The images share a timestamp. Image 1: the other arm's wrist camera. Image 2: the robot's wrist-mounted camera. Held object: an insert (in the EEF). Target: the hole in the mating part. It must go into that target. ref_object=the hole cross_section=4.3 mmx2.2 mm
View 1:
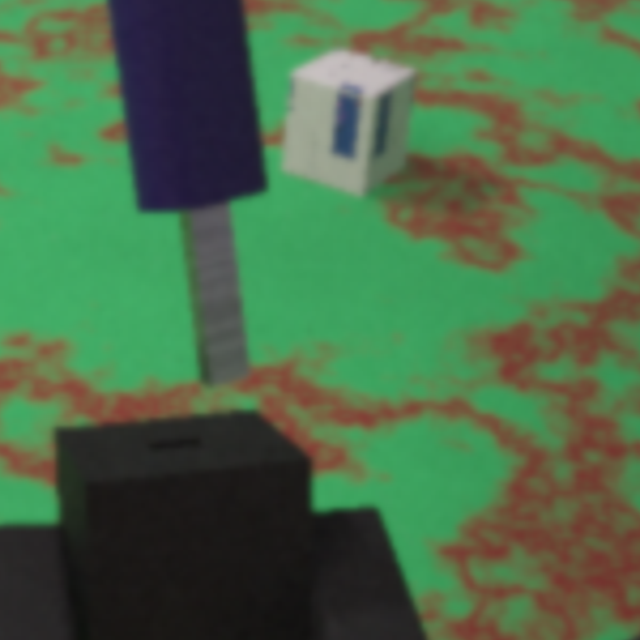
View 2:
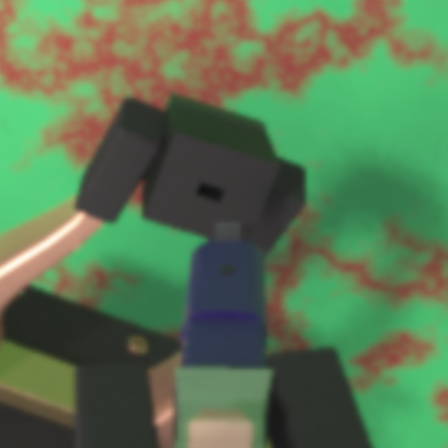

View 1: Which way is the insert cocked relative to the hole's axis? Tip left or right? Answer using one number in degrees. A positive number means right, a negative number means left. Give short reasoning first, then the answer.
Tip at [225, 380]
20 mm back along its center line: [193, 125]
If it were straight, that would be at [217, 122]
The difference has a component of 23.9 px left
At about 13.16 px/mm, that's 23.9 / 13.16 = 1.8 mm
Its tail end leans asin(1.8 / 20) = 5° that way, so its tip points right
=> 5
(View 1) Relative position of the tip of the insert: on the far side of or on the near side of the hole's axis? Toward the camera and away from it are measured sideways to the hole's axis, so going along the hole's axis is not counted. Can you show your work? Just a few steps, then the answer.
View 1: tip at [225, 380], hole at [177, 442]
View 2: tip at [228, 227], hole at [211, 192]
Let g be the gap along the axis, d the offset away from view 1's camera, and s the offset to the right in view 1
s ≈ 3.9 mm
In view 1 it looks 4.7 mm out along the axis: 0.96 g + 0.29 d - 0.01 s = 4.7
In view 2 it looks 5.7 mm out along the axis: 0.37 g - 0.67 d + 0.64 s = 5.7
Solving: g = 5.5 mm, d = -1.8 mm
=> Near side
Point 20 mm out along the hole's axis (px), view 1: [168, 194]
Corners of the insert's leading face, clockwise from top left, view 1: [199, 384], [238, 372], [251, 375], [212, 387]
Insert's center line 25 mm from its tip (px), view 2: [226, 296]
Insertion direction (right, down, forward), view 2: [0.11, -0.24, 0.97]
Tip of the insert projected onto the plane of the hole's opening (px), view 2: [225, 213]
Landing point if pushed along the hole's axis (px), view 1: [226, 447]
